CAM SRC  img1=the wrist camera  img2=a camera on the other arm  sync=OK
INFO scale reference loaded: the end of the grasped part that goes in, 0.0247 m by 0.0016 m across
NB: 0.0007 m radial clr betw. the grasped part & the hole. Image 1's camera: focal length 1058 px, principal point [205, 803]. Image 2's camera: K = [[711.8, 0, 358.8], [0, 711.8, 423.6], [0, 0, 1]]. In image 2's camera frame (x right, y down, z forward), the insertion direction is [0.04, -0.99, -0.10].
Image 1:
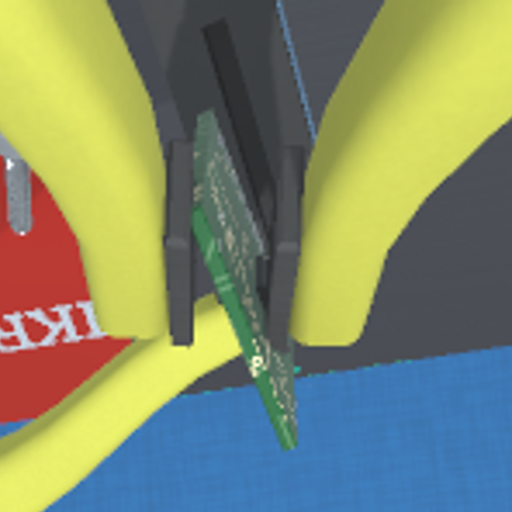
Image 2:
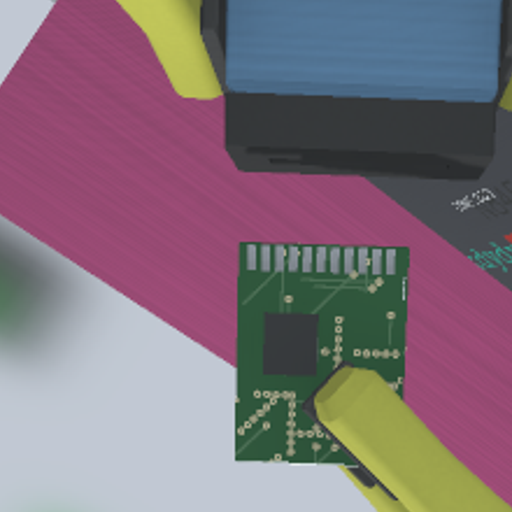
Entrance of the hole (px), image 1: [250, 145]
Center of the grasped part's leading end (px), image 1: [247, 224]
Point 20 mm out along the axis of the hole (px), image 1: [249, 199]
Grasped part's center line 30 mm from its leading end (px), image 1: [245, 330]
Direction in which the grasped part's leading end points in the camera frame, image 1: [0.03, -0.72, 0.69]
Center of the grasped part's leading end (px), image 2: [324, 245]
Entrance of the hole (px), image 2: [358, 164]
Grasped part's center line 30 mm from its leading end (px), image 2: [318, 450]
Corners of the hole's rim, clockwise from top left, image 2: [268, 158], [449, 165], [446, 170], [270, 163]
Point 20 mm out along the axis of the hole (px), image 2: [354, 303]
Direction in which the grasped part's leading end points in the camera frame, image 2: [0.04, -0.99, -0.10]
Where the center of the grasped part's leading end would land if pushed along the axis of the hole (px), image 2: [326, 159]
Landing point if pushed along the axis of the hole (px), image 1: [248, 191]

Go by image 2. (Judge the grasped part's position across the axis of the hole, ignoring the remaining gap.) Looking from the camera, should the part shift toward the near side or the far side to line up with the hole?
Far side

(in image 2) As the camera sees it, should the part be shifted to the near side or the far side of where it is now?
the far side

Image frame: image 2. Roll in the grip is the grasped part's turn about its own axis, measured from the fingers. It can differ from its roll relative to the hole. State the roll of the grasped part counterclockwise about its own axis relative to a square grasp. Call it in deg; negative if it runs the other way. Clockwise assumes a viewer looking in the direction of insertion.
25

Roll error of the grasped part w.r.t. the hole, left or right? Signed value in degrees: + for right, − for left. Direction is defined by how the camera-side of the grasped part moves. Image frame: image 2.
-3

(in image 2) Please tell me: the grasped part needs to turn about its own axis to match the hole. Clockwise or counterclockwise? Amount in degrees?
Clockwise, 3 degrees

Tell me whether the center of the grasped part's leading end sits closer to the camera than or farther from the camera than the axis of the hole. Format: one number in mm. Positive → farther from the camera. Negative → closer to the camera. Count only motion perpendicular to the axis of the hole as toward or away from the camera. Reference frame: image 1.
5.0

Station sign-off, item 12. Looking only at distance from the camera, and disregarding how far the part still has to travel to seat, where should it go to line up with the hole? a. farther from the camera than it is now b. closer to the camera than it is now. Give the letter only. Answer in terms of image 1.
b
